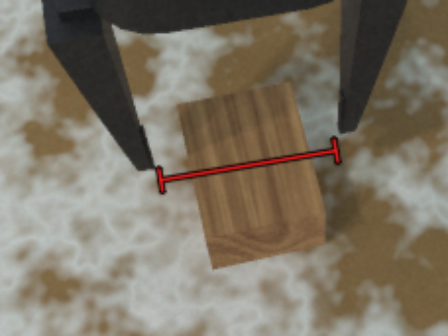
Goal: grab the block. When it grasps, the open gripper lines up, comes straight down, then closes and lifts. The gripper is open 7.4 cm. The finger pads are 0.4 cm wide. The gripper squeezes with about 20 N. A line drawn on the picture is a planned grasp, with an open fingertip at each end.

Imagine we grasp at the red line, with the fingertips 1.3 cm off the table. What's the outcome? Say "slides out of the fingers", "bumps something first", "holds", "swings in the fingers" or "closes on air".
holds
